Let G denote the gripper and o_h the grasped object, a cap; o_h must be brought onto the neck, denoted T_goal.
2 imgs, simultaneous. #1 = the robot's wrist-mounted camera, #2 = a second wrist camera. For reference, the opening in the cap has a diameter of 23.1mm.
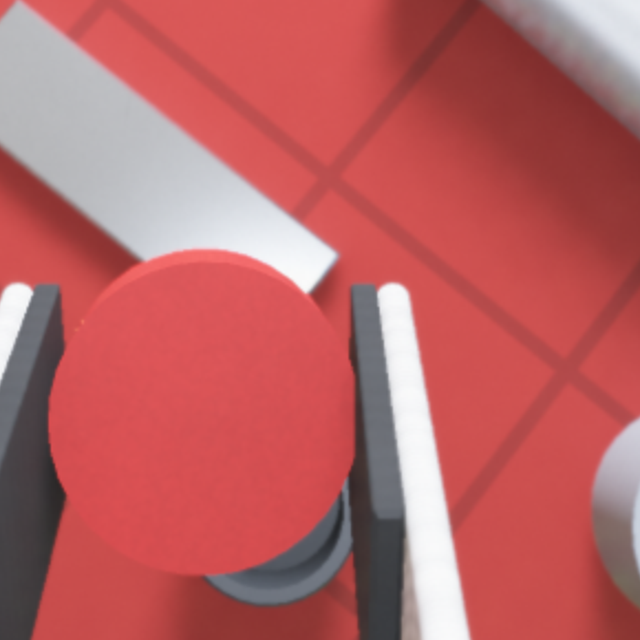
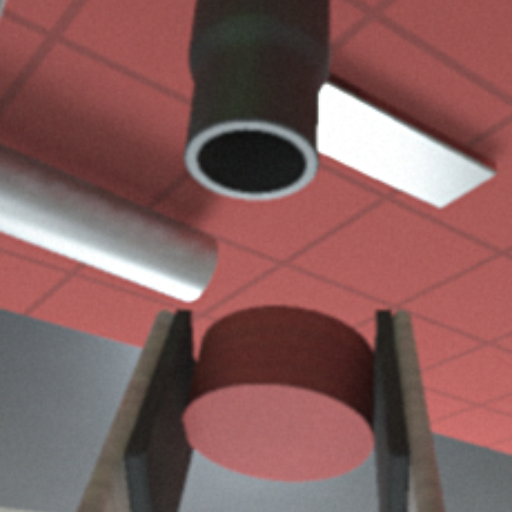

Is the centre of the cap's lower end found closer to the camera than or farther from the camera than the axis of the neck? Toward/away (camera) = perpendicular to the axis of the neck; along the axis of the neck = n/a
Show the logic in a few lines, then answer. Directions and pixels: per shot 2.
Leading end at (288, 358), neck at (251, 163)
Gap along the axis ≈ 27.0 mm
Pushed straight on, it lands at (293, 211)
Its miss has a component of 45.5 px farther from the camera
Scale that way ≈ 3.4 px/mm
Offset = 45.5 / 3.4 = 13.4 mm
=> farther

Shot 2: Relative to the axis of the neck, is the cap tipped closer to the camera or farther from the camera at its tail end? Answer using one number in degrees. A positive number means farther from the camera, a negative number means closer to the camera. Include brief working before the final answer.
Leading end at (288, 358)
10 mm back along its center line: (280, 417)
If it were straight, that would be at (285, 422)
The difference has a component of 4.2 px closer to the camera
At about 2.27 px/mm, that's 4.2 / 2.27 = 1.9 mm
Its tail end leans asin(1.9 / 10) = 11° that way, so its leading end points farther from the camera
=> -11

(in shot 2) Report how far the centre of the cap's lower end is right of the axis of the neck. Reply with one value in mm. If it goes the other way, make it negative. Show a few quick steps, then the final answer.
Leading end at (288, 358), neck at (251, 163)
Gap along the axis ≈ 27.0 mm
Pushed straight on, it lands at (293, 211)
Its miss has a component of 43.9 px right
Scale that way ≈ 6.02 px/mm
Offset = 43.9 / 6.02 = 7.3 mm
=> 7.3

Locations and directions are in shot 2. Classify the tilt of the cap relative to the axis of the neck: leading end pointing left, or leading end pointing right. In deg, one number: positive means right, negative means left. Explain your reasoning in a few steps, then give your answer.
Leading end at (288, 358)
10 mm back along its center line: (280, 417)
If it were straight, that would be at (285, 422)
The difference has a component of 6.2 px left
At about 6.87 px/mm, that's 6.2 / 6.87 = 0.9 mm
Its tail end leans asin(0.9 / 10) = 5° that way, so its leading end points right
=> 5
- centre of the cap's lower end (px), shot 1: (204, 387)
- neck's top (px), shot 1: (268, 508)
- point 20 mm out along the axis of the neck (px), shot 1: (265, 529)
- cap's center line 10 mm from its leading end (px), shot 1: (205, 409)
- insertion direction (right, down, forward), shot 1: [0.00, 0.23, 0.97]
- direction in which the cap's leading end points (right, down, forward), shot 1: [-0.07, 0.04, 1.00]
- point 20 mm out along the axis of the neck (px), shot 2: (243, 274)
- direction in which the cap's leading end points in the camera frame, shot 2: [0.07, -0.69, 0.72]
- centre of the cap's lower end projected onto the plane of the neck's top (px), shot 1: (218, 385)

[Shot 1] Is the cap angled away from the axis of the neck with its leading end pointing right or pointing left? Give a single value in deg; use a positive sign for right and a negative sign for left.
-4

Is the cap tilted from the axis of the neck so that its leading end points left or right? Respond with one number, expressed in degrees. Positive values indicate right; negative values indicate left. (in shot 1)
-4
